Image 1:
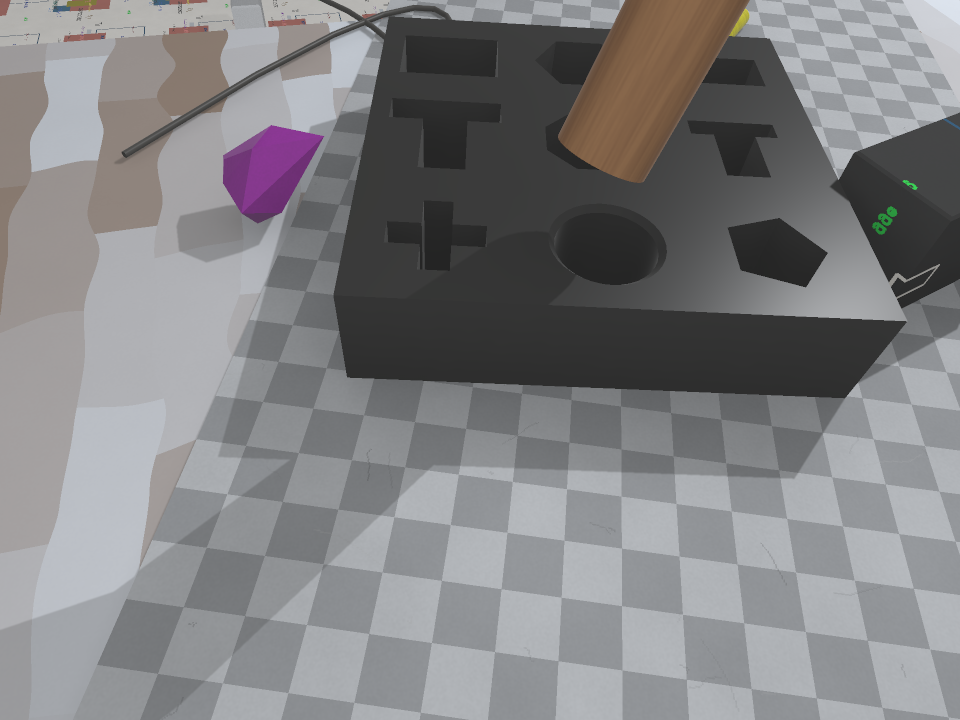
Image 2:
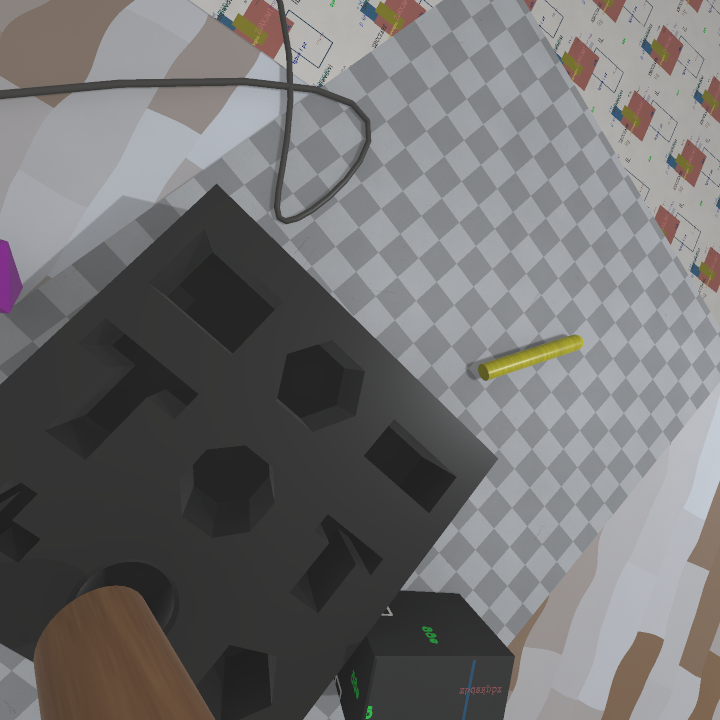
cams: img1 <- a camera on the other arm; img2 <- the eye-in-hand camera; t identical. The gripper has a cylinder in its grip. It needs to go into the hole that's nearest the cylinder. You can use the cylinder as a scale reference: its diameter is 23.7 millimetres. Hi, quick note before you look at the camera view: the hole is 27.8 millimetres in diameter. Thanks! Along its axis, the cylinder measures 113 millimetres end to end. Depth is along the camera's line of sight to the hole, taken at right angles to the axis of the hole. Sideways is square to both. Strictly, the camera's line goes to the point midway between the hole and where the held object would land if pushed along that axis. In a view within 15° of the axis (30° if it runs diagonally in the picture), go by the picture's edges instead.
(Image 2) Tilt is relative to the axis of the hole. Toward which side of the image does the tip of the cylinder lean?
Left
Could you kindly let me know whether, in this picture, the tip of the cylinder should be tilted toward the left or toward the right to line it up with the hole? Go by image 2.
The tip should be tilted toward the right.
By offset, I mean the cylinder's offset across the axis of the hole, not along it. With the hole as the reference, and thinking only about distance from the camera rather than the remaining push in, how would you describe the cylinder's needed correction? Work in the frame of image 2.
Further from the camera
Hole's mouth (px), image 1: [607, 242]
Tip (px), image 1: [601, 157]
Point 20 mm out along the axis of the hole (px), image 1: [623, 180]
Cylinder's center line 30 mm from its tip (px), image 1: [667, 34]
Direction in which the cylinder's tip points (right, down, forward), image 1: [-0.40, 0.76, 0.51]
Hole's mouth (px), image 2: [123, 610]
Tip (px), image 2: [95, 636]
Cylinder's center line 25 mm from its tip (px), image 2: [119, 704]
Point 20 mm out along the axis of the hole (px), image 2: [99, 660]
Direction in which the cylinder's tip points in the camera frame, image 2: [-0.68, -0.04, 0.73]
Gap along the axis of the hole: 22.2 mm
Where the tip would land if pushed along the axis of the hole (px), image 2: [122, 585]
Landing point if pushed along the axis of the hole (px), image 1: [585, 227]
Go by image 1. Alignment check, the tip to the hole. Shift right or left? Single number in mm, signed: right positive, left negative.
6.5
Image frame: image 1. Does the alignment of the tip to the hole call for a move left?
No
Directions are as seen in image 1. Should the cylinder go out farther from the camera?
No
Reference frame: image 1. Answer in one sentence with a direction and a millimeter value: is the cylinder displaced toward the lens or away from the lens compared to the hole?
It is displaced 4.1 mm away from the lens.
